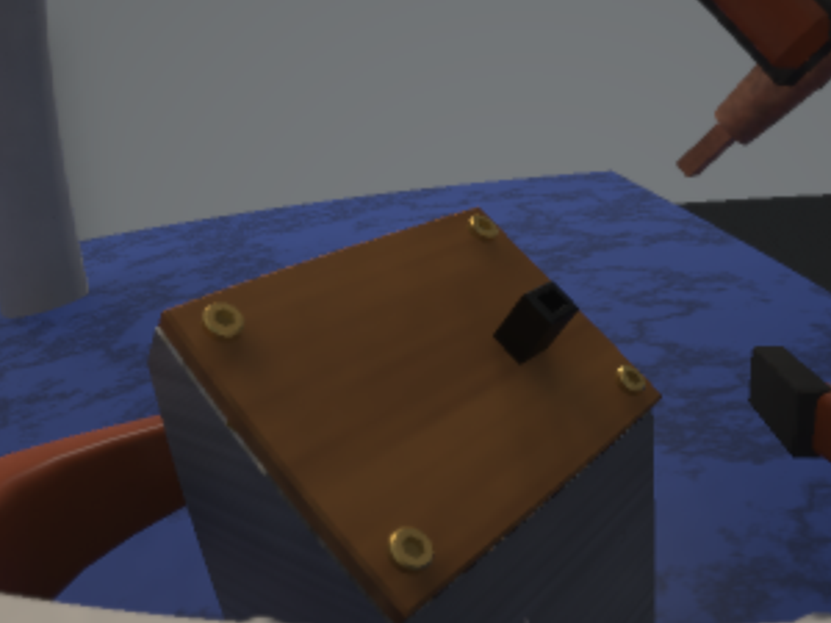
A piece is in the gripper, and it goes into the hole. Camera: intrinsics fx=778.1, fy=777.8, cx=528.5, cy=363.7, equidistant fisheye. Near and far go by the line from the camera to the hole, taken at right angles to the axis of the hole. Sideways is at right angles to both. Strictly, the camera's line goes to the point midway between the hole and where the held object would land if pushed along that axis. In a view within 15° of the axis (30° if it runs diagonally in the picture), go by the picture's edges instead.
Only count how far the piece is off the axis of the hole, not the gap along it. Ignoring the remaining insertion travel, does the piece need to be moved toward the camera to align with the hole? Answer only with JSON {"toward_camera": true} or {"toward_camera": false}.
{"toward_camera": true}
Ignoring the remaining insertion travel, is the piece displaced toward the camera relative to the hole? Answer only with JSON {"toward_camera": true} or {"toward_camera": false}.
{"toward_camera": false}
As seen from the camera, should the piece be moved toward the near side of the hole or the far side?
near
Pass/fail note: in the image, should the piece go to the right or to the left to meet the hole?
To the left
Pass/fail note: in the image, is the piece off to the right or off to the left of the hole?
Off to the right
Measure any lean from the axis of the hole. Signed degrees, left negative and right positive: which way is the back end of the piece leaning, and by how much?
+7°
